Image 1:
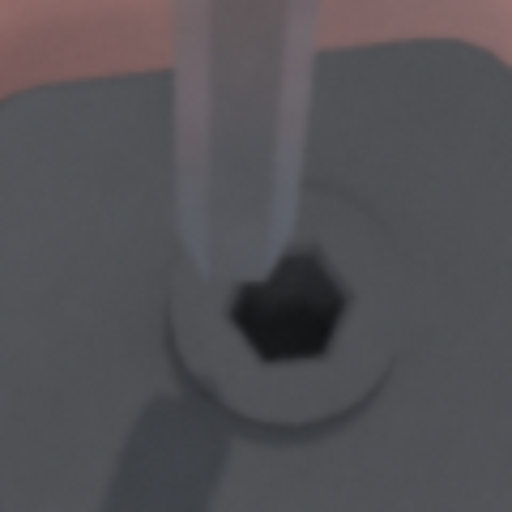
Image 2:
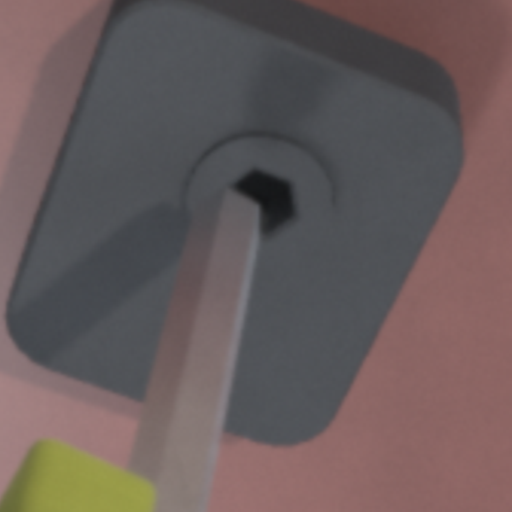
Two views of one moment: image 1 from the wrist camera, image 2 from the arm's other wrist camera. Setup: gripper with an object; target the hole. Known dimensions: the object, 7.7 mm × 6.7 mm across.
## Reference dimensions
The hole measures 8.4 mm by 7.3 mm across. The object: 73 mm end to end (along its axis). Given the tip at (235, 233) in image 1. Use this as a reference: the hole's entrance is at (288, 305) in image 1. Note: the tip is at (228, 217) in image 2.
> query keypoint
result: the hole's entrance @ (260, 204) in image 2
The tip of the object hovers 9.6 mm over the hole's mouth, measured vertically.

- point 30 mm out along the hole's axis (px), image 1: (331, 136)
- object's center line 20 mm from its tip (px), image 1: (241, 114)
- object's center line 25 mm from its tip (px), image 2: (200, 339)
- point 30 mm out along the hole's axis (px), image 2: (246, 348)
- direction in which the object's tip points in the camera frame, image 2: [0.05, -0.60, 0.80]
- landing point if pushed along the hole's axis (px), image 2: (233, 176)
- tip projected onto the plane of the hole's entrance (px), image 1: (227, 282)

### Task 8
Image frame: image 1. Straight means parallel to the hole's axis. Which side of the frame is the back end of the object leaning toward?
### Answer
Left

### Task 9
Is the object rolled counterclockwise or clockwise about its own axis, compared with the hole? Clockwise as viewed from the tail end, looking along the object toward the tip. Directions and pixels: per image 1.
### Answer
clockwise

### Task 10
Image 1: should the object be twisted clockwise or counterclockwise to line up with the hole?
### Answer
counterclockwise

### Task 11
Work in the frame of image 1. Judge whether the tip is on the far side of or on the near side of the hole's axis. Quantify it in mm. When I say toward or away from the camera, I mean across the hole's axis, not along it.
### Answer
far side, 0.7 mm

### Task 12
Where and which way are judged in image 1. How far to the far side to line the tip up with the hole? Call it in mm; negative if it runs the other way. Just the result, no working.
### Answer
-0.7

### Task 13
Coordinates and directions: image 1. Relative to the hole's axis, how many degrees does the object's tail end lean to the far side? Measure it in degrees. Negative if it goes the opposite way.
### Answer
-1

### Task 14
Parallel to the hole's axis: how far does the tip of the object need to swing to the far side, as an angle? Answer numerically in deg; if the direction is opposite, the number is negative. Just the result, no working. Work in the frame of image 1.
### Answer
-1

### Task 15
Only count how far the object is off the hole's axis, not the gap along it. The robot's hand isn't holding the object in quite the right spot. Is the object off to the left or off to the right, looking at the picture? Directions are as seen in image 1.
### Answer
It's off to the left.
